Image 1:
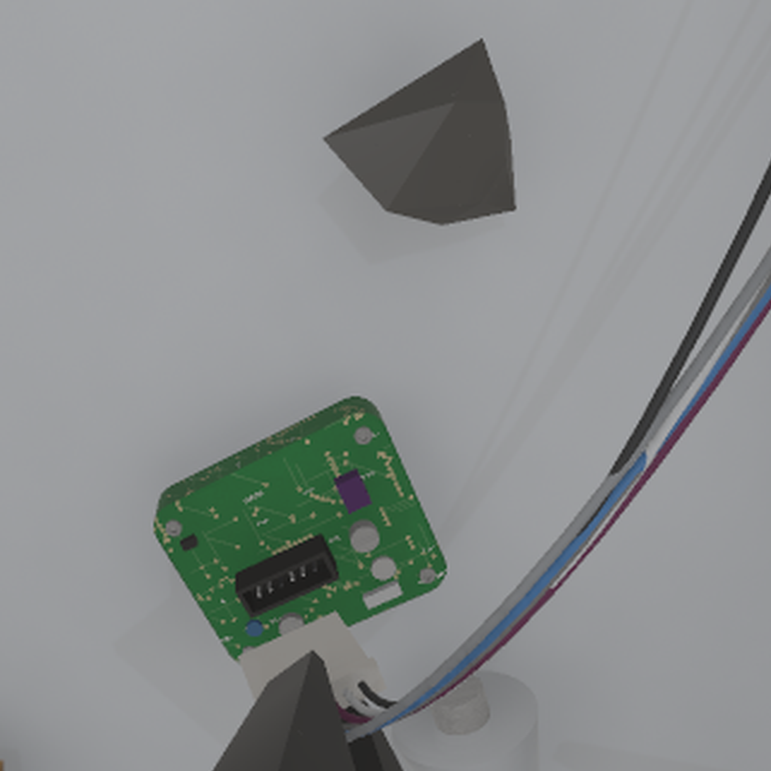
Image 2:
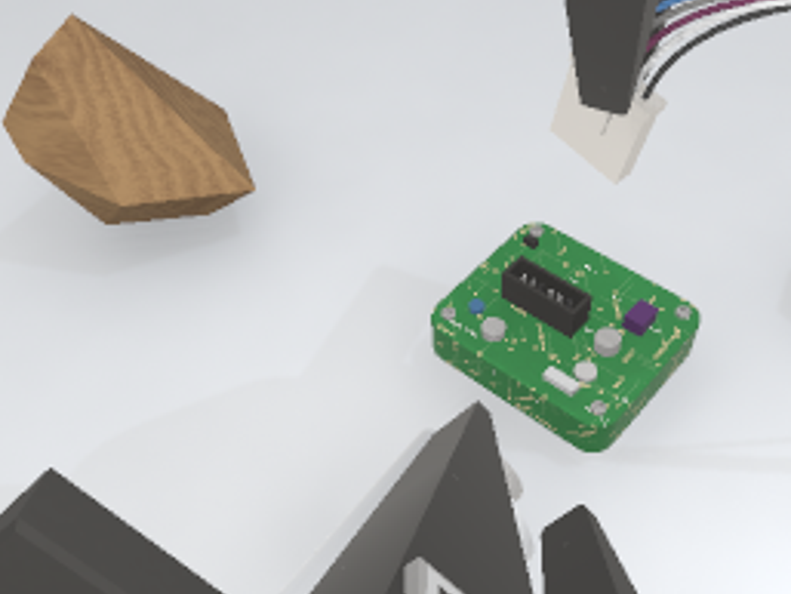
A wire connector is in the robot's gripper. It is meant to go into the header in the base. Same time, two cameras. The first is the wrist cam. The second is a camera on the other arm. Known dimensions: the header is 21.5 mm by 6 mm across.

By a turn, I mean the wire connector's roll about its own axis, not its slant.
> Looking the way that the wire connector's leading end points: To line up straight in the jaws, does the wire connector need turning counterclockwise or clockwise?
counterclockwise
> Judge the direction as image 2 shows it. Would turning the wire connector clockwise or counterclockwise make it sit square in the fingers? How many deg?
counterclockwise, 20°
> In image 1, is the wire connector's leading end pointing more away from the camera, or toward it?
away
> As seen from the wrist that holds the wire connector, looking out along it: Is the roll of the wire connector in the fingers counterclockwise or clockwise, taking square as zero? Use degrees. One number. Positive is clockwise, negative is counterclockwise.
20
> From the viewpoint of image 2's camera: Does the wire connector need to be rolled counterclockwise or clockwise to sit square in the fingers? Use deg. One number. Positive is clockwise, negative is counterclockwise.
-20
